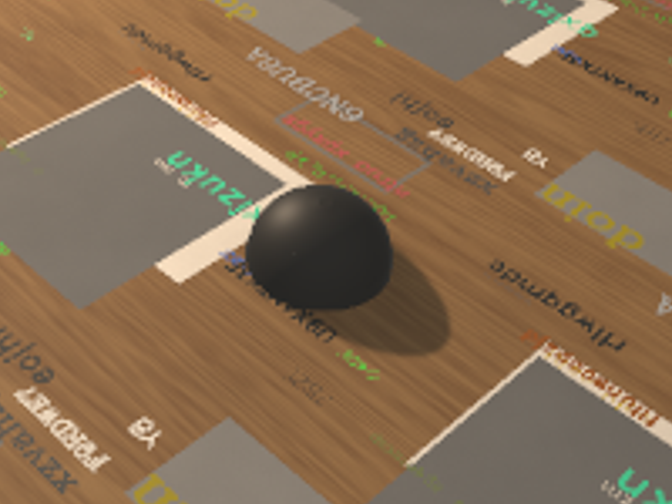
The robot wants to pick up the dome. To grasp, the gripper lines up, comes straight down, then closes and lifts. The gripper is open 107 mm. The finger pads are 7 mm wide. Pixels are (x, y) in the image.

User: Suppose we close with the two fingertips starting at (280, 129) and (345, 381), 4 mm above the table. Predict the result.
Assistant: It's held firmly, and lifts cleanly.
